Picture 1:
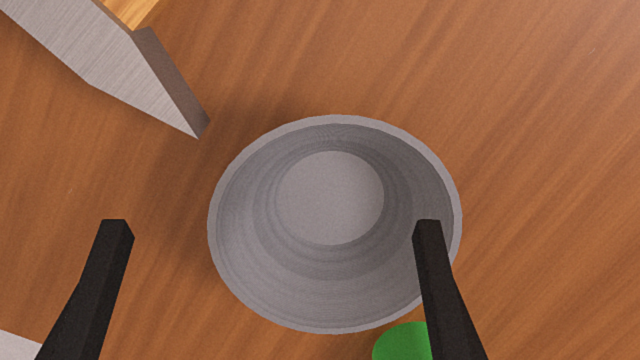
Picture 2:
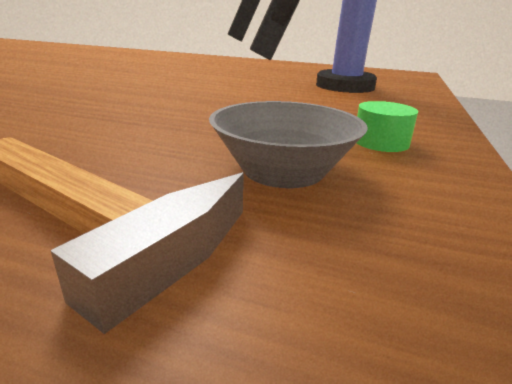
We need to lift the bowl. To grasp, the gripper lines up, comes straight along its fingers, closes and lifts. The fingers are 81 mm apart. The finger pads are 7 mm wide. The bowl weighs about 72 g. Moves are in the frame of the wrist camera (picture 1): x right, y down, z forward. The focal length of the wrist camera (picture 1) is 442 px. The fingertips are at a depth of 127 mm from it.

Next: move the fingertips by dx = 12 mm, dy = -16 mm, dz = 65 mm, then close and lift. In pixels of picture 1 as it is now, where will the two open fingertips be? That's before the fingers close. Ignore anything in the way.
(223, 175) and (409, 176)

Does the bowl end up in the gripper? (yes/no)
no

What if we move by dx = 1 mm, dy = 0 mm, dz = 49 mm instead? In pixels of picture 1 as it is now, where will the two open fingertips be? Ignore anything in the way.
(186, 214) and (389, 215)

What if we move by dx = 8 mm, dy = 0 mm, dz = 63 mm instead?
(211, 212) and (400, 212)

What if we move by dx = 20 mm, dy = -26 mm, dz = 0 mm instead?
(202, 137) and (484, 139)

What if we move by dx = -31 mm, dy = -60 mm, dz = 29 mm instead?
(77, 48) and (308, 51)

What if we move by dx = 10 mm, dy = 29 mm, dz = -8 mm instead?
(156, 341) and (457, 340)

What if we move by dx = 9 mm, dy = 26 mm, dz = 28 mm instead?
(192, 293) and (422, 292)

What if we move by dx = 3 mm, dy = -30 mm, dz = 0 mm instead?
(140, 122) and (422, 123)

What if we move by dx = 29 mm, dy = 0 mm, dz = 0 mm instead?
(231, 228) and (512, 228)
